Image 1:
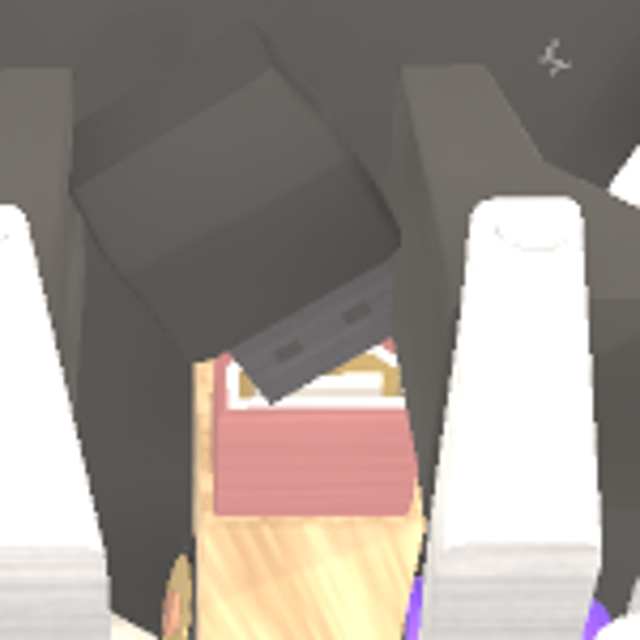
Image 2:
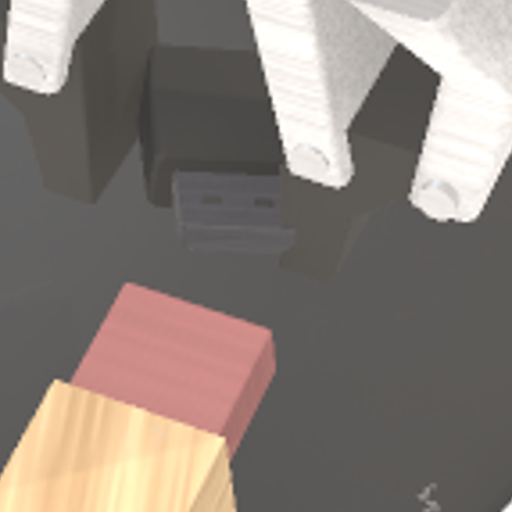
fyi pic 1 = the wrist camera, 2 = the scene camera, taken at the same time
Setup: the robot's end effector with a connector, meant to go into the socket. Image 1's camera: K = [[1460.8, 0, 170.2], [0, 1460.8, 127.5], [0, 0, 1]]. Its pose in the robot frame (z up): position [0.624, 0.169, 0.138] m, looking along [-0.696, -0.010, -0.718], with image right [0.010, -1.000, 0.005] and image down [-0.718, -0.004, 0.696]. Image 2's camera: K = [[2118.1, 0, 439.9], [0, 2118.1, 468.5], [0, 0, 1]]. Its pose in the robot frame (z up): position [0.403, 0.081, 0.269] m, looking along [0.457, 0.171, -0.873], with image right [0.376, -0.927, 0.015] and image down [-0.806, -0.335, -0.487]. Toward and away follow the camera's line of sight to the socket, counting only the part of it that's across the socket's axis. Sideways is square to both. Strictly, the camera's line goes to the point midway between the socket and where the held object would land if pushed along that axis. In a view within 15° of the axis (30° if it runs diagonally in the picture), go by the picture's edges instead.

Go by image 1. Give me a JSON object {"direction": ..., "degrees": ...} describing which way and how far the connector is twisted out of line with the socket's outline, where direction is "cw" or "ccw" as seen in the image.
{"direction": "ccw", "degrees": 12}

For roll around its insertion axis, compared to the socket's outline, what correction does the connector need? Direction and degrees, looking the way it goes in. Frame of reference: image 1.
Clockwise 12°

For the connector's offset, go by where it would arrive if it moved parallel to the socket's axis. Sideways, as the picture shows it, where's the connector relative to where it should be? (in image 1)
Too far right

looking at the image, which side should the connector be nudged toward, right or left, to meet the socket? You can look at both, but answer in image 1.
left

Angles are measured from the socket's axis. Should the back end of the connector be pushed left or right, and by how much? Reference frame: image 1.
Right, 31°

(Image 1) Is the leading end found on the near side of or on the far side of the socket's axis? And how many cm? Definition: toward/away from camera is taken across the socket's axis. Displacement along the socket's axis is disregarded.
0.42 cm to the near side

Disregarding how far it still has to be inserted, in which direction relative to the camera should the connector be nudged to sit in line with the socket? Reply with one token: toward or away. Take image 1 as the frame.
away

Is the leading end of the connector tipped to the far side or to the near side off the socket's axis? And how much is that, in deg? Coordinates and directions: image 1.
2 degrees to the near side

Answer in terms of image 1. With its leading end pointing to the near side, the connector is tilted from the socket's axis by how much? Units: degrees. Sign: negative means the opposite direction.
2

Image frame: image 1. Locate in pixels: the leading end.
(339, 347)

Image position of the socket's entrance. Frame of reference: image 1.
(319, 375)

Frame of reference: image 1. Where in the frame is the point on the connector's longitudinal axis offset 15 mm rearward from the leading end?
(250, 226)

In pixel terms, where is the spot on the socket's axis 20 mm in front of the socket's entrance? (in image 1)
(335, 223)

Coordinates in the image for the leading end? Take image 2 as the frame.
(238, 241)

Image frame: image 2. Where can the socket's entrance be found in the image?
(202, 324)

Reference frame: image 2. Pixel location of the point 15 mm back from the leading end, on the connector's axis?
(225, 149)

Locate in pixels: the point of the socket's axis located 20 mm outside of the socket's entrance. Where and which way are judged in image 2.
(270, 195)

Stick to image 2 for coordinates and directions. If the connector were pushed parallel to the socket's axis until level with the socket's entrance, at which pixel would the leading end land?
(204, 306)

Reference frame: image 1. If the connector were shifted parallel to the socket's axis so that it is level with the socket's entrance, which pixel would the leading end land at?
(331, 416)

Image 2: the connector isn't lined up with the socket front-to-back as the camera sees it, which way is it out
forward, toward the camera
